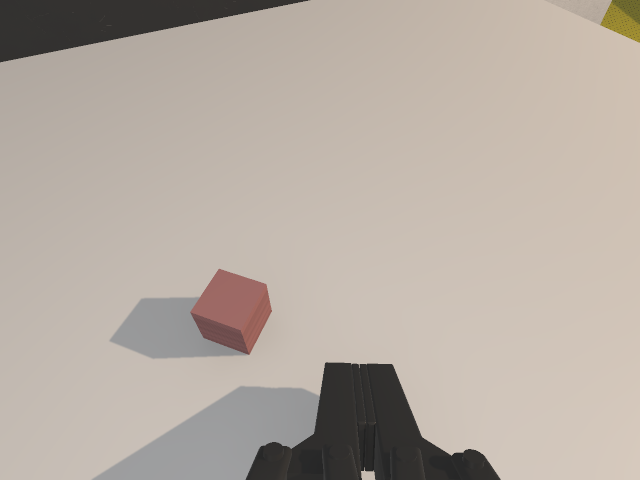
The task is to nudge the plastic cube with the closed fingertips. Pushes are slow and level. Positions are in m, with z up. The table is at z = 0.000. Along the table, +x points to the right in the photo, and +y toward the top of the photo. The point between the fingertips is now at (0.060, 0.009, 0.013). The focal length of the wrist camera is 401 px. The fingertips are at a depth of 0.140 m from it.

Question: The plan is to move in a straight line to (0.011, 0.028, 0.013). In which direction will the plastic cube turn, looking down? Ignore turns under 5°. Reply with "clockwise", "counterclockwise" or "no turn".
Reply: clockwise
